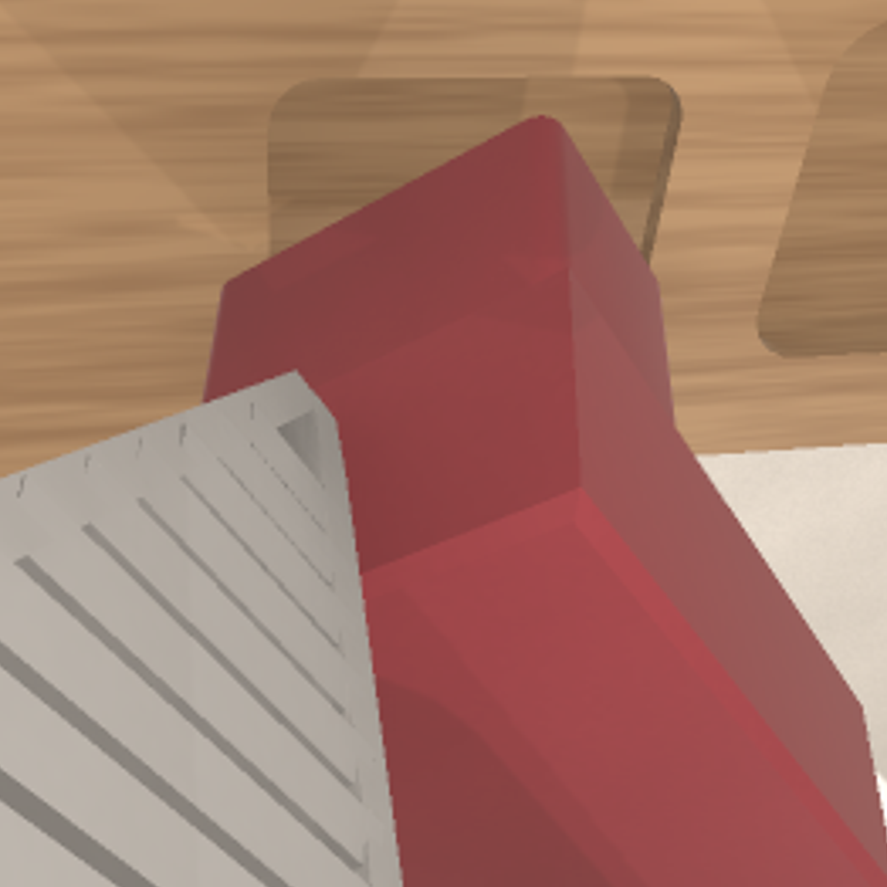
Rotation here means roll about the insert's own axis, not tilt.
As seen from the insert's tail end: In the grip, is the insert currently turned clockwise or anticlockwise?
Anticlockwise
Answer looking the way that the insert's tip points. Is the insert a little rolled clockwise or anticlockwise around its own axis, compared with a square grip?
Anticlockwise
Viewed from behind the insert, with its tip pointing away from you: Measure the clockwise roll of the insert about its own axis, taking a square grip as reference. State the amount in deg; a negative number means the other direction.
-3
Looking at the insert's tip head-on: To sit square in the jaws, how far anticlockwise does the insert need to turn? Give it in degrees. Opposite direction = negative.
3
